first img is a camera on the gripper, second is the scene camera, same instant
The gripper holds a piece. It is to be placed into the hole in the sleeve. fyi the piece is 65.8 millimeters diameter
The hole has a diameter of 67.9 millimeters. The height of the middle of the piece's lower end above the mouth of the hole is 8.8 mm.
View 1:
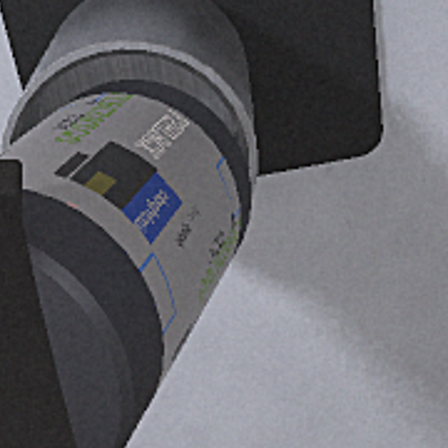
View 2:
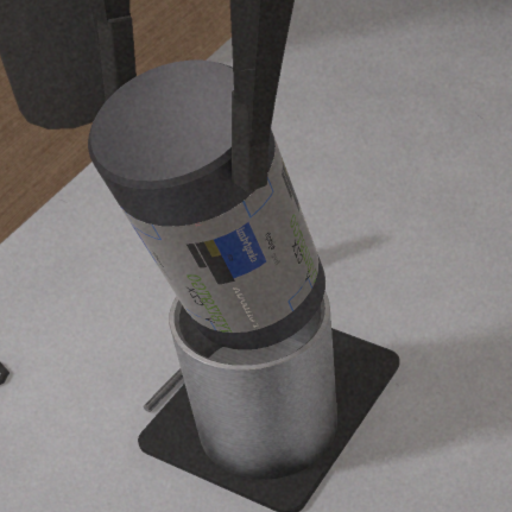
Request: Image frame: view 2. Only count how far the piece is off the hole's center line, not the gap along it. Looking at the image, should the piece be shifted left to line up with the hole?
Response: Yes
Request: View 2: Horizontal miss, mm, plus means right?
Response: 5 mm
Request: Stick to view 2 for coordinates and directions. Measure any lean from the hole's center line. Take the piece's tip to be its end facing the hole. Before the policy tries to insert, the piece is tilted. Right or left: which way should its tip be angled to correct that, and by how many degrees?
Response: Left, 12 degrees
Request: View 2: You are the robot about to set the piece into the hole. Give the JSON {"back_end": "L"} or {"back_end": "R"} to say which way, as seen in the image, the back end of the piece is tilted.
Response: {"back_end": "L"}
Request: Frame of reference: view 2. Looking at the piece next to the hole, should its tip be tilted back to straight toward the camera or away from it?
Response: Its tip should be tilted back toward the camera.
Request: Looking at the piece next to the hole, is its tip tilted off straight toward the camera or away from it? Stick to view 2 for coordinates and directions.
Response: Its tip is tilted off away from the camera.
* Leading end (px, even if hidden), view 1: [139, 192]
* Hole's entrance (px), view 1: [125, 172]
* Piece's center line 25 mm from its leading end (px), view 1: [110, 224]
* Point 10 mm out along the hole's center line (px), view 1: [122, 185]
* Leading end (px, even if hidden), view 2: [258, 294]
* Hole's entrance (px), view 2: [250, 310]
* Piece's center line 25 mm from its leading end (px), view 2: [242, 260]
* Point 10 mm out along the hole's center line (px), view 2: [247, 295]
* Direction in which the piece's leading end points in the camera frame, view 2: [0.15, 0.48, 0.87]
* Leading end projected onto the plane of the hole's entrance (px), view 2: [260, 307]
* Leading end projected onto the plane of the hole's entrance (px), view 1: [141, 180]
